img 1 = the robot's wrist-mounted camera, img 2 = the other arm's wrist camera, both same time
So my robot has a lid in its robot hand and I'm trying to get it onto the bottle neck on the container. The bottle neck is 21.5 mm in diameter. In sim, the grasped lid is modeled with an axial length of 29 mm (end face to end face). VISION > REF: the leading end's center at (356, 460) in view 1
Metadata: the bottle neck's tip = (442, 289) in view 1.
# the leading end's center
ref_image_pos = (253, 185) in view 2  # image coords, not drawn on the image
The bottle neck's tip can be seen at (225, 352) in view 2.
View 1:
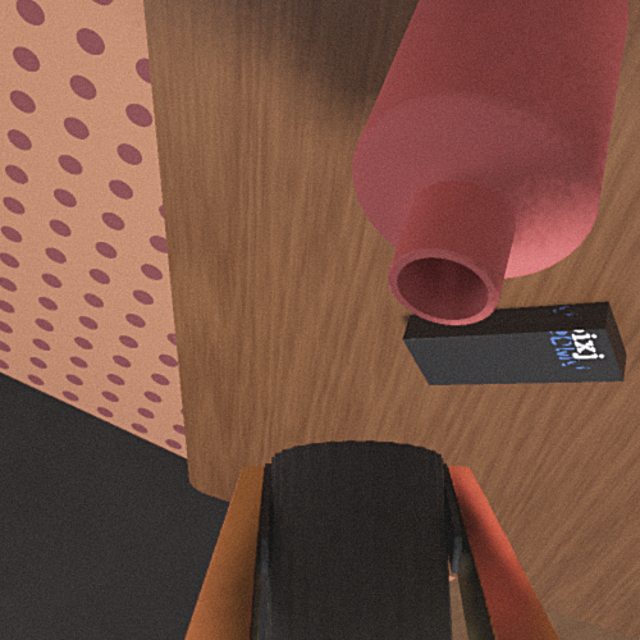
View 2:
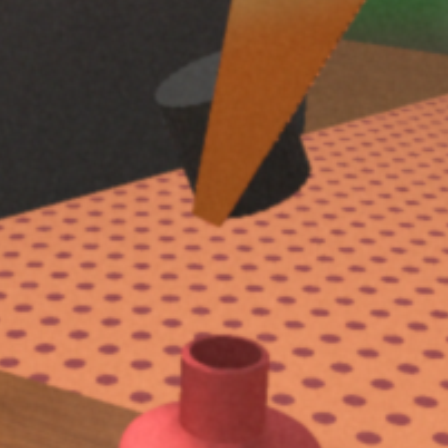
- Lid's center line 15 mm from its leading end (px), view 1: (358, 557)
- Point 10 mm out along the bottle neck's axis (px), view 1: (430, 330)
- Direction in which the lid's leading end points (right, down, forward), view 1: [0.01, -0.92, 0.39]
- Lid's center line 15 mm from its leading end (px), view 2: (233, 129)
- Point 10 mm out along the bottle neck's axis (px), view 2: (227, 315)
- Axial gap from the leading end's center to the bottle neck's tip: 41.3 mm
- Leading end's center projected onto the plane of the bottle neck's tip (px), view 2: (244, 346)
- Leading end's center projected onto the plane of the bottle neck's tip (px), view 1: (416, 273)

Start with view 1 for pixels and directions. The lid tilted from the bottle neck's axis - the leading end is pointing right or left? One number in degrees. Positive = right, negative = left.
-18

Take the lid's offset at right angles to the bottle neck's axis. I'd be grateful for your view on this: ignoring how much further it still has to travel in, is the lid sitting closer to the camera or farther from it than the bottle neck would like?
closer

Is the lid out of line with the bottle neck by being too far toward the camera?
Yes

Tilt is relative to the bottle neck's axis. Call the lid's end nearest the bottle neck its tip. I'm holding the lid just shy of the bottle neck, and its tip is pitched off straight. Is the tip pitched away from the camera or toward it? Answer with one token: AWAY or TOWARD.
TOWARD

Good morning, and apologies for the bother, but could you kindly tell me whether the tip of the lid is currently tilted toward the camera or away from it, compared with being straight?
Toward
